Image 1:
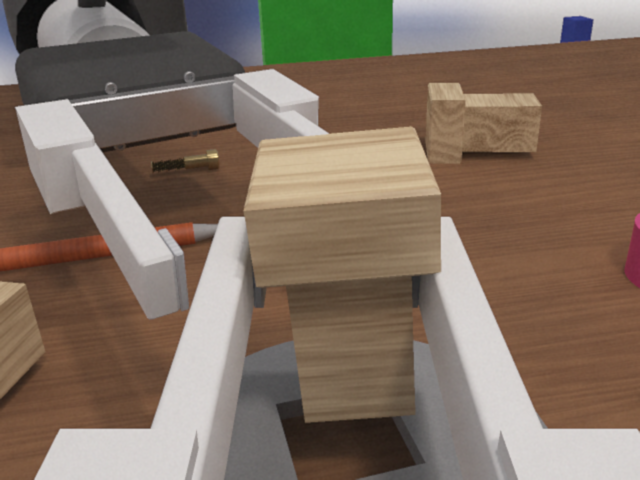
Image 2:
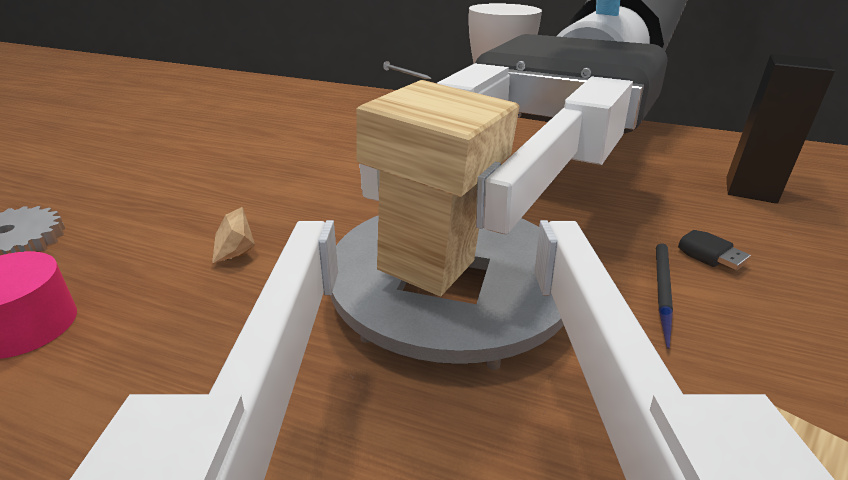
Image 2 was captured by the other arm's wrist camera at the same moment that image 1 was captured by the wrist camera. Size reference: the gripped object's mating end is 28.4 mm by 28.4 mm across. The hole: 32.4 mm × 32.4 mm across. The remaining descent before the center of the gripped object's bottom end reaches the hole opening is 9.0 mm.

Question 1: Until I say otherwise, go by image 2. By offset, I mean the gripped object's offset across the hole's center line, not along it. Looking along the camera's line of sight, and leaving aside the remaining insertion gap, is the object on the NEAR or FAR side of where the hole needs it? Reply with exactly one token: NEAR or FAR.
NEAR
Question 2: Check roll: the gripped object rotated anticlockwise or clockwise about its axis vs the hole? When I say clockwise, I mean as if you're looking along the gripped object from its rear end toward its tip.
Clockwise
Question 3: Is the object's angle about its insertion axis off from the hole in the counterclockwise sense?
No.
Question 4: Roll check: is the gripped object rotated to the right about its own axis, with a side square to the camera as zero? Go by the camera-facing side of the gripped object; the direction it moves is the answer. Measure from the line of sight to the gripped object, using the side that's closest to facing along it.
No
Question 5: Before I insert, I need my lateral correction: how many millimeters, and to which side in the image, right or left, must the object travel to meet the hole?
7.8 mm, right
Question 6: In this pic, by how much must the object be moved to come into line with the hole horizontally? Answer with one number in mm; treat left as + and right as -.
-7.8 mm
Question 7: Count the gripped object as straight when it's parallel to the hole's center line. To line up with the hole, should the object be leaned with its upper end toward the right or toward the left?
Its upper end should be leaned toward the left.
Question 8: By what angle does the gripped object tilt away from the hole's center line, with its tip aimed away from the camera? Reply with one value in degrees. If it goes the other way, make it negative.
+1
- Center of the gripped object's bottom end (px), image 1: (357, 381)
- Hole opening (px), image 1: (346, 431)
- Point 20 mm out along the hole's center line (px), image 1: (344, 373)
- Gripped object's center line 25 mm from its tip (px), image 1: (350, 307)
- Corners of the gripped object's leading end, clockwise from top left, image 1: (307, 352), (402, 345), (415, 414), (305, 422)
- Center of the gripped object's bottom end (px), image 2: (426, 264)
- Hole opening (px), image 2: (445, 273)
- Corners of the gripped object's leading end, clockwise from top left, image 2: (376, 269), (414, 237), (474, 260), (440, 296)
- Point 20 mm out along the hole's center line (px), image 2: (447, 232)
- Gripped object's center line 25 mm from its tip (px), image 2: (431, 210)
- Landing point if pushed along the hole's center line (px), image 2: (426, 282)
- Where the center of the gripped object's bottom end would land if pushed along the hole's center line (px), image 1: (357, 406)
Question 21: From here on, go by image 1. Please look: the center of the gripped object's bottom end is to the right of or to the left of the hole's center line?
Right
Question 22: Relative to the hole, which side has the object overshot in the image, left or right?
Right
